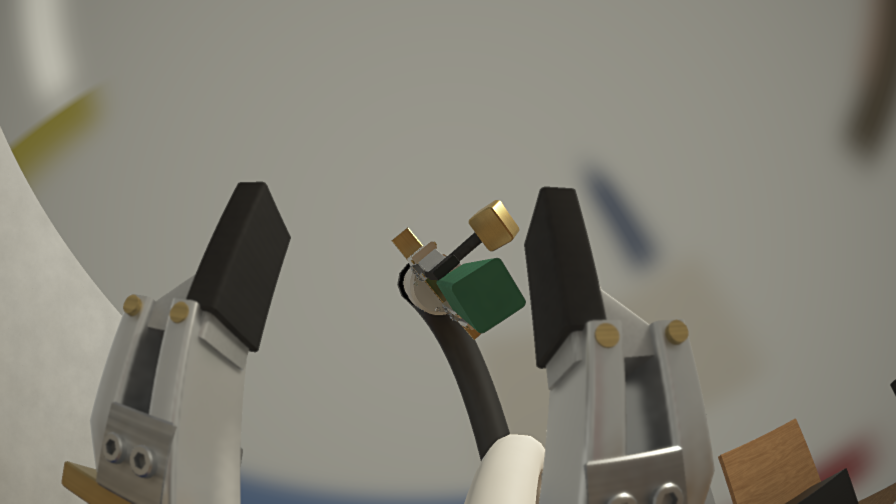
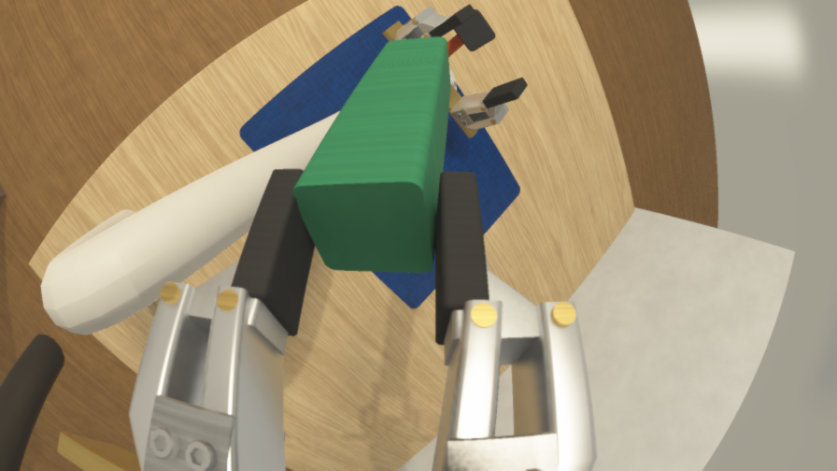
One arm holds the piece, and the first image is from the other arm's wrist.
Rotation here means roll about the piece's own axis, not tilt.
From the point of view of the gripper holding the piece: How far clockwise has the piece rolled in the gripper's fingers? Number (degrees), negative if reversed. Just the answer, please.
-8

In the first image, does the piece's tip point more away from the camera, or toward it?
toward

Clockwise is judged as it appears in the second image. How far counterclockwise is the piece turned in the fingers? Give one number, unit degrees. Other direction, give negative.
+8

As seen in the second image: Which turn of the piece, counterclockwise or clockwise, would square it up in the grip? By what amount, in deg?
8° clockwise
